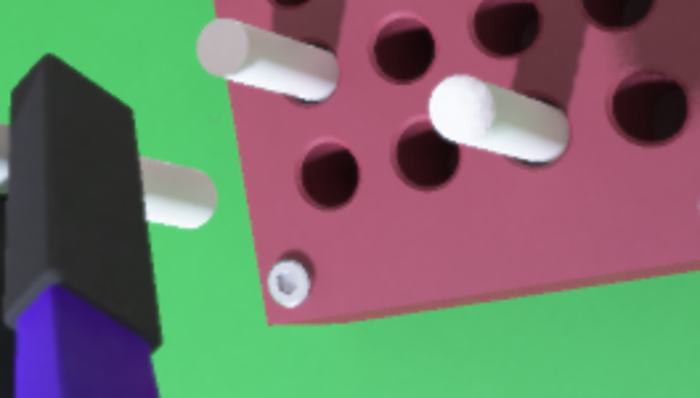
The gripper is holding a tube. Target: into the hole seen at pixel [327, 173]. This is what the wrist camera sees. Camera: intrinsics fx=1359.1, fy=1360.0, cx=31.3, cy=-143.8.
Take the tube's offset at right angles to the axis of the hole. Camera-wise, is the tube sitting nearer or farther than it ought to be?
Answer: farther
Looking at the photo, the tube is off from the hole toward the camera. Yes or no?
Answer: No
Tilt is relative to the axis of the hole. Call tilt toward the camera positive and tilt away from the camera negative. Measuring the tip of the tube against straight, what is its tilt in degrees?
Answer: +6°
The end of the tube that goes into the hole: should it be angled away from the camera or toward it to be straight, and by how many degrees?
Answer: Away from the camera, 6°
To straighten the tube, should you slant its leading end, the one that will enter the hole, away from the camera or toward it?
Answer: away
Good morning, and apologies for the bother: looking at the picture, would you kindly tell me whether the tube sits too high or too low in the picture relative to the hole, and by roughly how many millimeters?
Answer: Too low, by 6.3 mm
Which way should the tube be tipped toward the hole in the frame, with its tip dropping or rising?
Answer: rising
